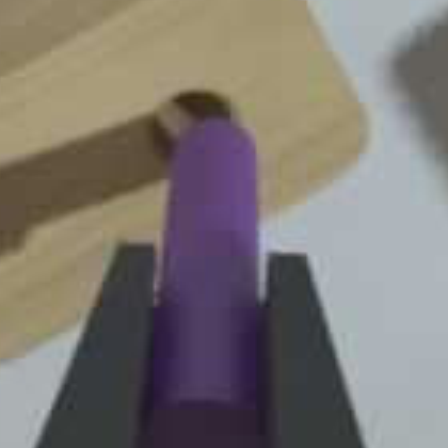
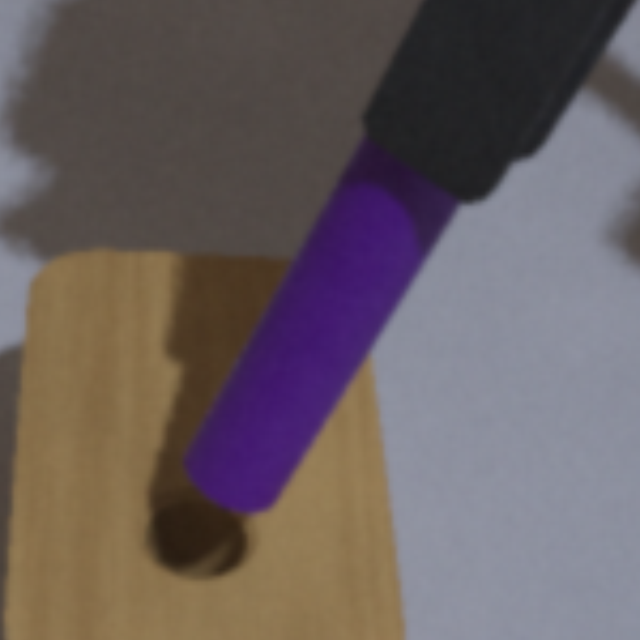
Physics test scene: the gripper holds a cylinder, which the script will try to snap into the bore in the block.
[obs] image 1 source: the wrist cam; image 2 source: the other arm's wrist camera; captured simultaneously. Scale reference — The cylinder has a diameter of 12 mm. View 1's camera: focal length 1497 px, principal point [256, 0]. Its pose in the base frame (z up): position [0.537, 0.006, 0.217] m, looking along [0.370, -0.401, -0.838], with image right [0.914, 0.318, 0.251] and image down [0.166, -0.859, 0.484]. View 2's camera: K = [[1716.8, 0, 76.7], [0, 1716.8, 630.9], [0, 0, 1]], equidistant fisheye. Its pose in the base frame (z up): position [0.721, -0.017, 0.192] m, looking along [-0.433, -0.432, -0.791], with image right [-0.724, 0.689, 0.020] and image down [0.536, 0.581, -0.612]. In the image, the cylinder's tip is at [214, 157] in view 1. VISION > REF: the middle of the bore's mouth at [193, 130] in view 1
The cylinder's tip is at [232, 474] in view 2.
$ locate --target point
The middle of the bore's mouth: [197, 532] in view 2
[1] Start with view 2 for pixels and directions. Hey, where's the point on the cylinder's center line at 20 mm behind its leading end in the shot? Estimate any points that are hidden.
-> [308, 346]
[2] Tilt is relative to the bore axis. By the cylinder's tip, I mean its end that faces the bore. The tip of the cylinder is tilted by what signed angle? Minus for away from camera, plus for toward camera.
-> +8°
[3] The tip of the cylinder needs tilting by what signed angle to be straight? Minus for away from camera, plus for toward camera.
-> -8°
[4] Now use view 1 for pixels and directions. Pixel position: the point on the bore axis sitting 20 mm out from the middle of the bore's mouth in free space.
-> [224, 210]
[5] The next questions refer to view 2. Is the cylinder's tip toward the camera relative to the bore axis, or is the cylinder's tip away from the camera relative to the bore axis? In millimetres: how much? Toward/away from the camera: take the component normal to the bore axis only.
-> Toward, 1.6 mm
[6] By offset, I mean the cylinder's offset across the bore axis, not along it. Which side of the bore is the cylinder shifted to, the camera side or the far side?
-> The camera side, 1.6 mm.
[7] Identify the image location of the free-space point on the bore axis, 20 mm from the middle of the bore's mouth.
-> [210, 415]
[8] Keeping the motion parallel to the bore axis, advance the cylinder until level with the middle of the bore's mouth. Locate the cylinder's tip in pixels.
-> [222, 545]
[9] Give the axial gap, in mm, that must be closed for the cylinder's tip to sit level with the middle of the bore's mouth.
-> 12.5 mm
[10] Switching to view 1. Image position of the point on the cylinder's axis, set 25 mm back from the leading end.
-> [211, 229]
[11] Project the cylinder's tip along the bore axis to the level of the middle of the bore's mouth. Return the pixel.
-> [195, 109]
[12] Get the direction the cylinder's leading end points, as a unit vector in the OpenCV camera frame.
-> [-0.01, -0.26, 0.97]
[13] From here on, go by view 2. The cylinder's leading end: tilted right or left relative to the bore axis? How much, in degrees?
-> Left, 19°
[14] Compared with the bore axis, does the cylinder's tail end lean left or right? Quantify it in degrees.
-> Right, 19°
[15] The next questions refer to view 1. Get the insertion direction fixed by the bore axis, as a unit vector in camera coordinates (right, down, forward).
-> [-0.25, -0.48, 0.84]
